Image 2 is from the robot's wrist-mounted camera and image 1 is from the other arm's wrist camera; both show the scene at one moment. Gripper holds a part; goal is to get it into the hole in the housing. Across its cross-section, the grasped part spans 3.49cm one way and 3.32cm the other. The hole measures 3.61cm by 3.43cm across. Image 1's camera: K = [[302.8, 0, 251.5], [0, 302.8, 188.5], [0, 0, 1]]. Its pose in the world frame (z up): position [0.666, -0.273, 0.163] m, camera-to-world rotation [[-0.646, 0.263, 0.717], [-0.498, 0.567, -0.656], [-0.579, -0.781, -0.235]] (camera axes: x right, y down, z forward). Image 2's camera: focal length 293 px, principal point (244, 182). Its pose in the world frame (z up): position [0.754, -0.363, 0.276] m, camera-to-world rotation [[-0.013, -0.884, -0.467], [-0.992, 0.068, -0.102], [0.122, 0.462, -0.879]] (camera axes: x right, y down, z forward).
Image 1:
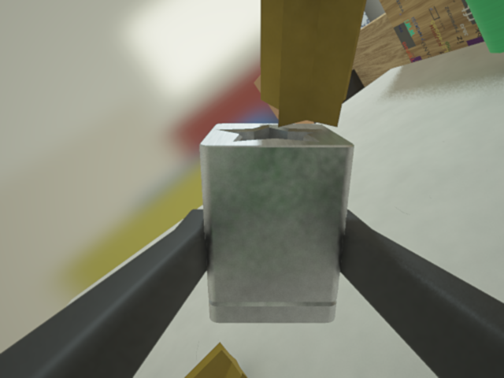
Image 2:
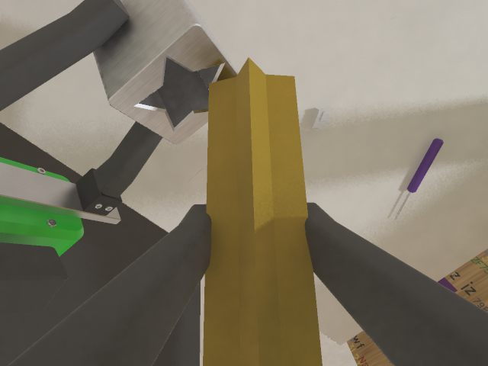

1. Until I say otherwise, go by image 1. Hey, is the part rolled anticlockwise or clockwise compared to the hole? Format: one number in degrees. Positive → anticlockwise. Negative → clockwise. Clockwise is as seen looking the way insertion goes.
-2

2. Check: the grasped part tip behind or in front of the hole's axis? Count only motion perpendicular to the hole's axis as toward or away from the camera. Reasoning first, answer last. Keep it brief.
Image 1: tip at (304, 106), hole at (272, 132)
Image 2: tip at (252, 88), hole at (185, 95)
Let g be the gap along the axis, d the offset away from image 1's camera, and s the offset to the right in image 1
s ≈ 11.1 mm
In image 1 it looks 10.3 mm out along the axis: 0.99 g + 0.15 d - 0.01 s = 10.3
In image 2 it looks 26.7 mm across the axis (right is positive): 0.98 d + 0.18 s = 26.7
Solving: g = 6.7 mm, d = 25.2 mm
Answer: Behind

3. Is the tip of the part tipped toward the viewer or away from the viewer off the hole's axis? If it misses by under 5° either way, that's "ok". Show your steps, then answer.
If it were straight, the part would be seen about 86° from end-on
It's seen about 60° from end-on
Its back end leans 86 - 60 = 26° toward the viewer, so its tip points away from the viewer
Answer: Away
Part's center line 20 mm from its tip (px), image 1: (309, 55)
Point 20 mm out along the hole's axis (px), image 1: (273, 67)
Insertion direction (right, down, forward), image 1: [0.00, 0.94, 0.33]
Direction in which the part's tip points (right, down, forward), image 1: [0.02, 0.71, 0.71]
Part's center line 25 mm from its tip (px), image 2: (254, 141)
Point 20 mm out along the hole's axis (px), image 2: (202, 129)
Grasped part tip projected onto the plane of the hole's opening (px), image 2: (245, 78)
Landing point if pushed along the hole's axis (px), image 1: (303, 123)

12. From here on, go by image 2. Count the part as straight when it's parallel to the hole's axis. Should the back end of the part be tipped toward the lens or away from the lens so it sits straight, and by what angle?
Toward the lens, 3°

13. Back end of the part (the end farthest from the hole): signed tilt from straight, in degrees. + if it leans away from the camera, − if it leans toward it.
3°
